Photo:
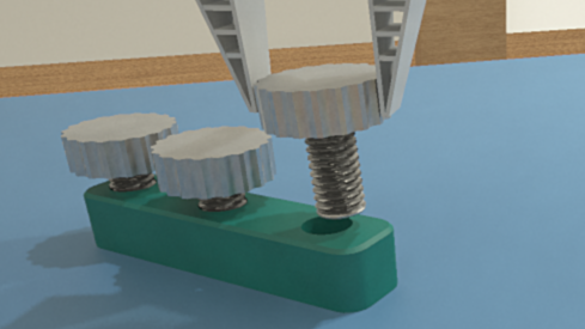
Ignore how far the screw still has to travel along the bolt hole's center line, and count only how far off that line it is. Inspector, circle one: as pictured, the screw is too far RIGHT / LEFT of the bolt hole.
Right

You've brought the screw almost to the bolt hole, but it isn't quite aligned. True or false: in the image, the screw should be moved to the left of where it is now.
True

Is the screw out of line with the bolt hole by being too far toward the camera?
Yes

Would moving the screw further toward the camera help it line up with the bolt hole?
No

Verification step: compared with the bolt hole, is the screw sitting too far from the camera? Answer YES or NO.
NO

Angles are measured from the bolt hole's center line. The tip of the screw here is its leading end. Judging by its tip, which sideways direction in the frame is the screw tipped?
Right
